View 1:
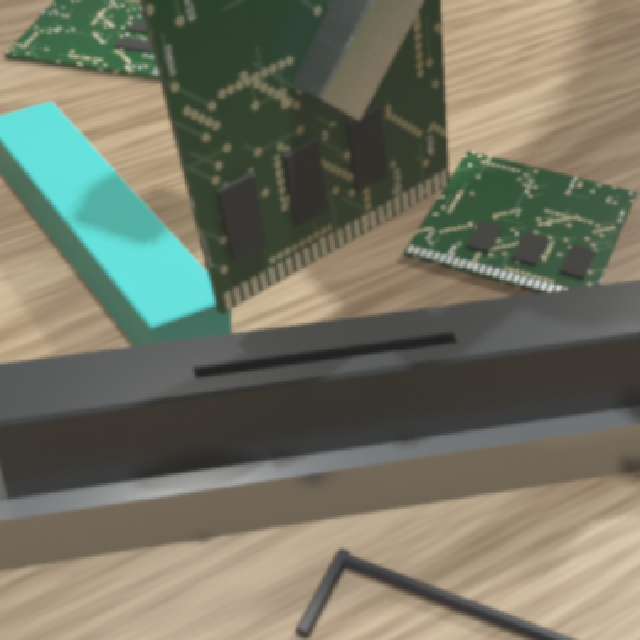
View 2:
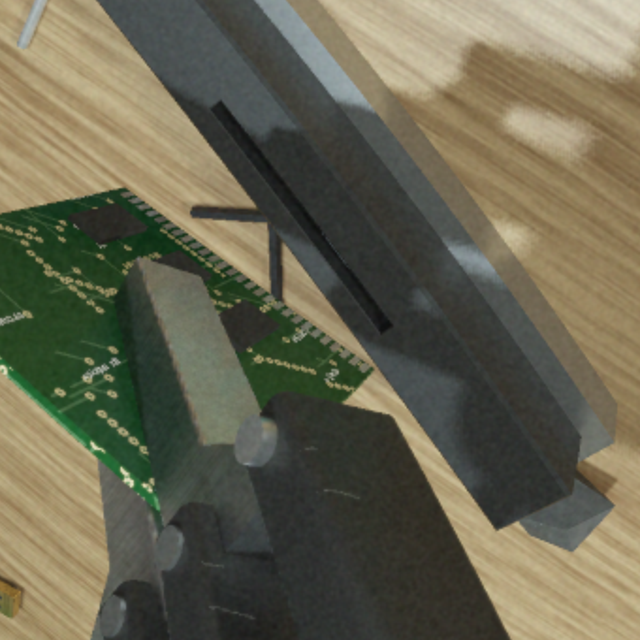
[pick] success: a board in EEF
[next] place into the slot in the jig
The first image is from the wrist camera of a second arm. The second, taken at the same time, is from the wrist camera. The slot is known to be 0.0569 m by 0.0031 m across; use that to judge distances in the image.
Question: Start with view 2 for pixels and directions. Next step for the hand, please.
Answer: Tilt the board's rear end 3.8 degrees right and 10.2 degrees down in the image, pivoting on its leading end. Twist it 23.3 degrees clockwise, as seen from its rear end. Shift the board 0.1 cm right and 0.1 cm up in the image. Then guide it straight in.
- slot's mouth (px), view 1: (327, 354)
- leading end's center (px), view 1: (337, 246)
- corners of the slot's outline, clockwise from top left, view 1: (193, 367), (452, 332), (457, 341), (196, 377)
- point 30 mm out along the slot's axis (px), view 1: (337, 236)
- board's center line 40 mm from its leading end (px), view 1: (309, 42)
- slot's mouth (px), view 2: (302, 218)
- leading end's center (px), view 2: (242, 278)
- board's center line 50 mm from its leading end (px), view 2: (77, 356)
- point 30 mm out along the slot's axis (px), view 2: (246, 277)
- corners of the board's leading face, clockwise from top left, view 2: (128, 189), (371, 366), (366, 373), (124, 196)
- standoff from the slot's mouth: 2.9 cm
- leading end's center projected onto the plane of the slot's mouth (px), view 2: (297, 221)
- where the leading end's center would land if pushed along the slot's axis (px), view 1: (328, 358)
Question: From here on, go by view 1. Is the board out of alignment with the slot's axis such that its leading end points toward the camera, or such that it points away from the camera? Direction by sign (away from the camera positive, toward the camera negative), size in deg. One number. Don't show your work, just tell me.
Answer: -1.4
